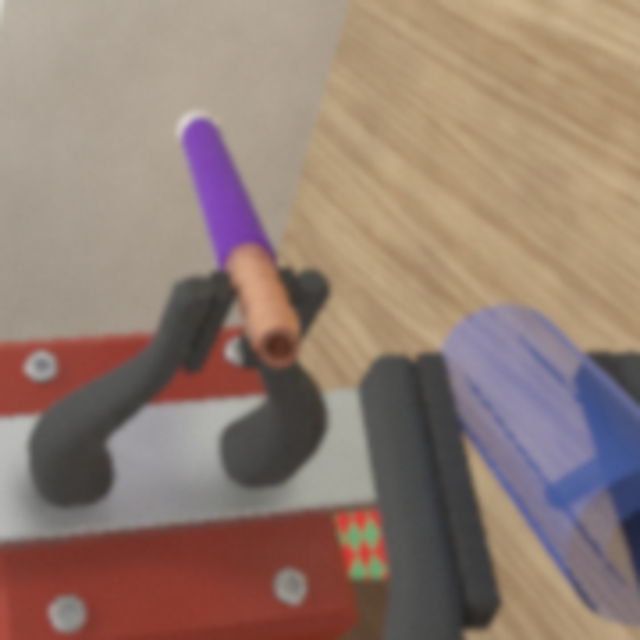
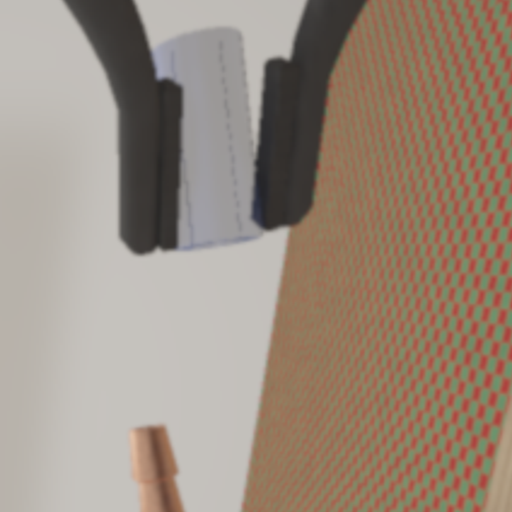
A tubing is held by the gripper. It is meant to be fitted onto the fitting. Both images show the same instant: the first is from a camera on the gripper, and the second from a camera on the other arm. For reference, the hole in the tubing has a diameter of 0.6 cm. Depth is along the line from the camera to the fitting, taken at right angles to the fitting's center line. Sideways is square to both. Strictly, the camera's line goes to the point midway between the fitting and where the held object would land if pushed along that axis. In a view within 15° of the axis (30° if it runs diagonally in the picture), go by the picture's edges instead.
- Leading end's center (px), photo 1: (500, 365)
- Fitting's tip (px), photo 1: (279, 346)
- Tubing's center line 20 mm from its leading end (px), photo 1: (614, 501)
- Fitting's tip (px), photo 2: (147, 427)
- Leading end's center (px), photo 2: (216, 244)
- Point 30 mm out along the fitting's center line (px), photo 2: (102, 179)
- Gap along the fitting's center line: 20.7 mm
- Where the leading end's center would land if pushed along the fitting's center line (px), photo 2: (245, 403)
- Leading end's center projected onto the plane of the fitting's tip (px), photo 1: (431, 280)
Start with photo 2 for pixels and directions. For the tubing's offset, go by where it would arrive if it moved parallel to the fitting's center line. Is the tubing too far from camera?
Yes
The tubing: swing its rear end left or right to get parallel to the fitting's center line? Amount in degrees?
Left, 4°
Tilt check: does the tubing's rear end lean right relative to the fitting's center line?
Yes
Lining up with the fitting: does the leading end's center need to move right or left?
Left
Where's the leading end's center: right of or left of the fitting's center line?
Right
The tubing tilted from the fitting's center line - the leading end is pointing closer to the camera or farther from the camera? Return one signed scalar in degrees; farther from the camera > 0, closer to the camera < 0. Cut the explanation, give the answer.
+1
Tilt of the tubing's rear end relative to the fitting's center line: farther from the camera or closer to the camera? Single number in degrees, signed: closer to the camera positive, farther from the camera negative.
+1
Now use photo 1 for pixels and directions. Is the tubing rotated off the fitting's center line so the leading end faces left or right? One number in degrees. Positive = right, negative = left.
-1
